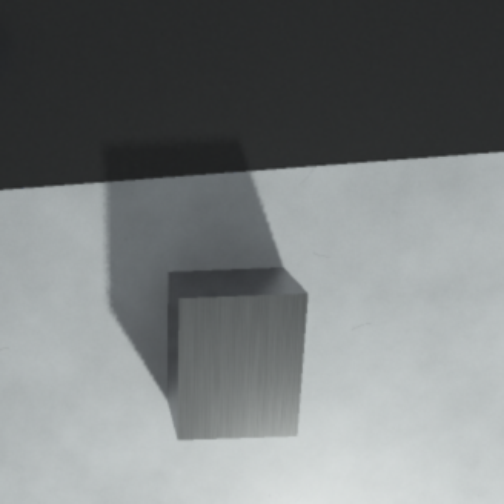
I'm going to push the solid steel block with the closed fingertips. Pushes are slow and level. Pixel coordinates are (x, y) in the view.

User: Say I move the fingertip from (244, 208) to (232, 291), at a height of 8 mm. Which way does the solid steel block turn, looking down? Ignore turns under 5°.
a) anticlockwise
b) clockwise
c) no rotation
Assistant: c
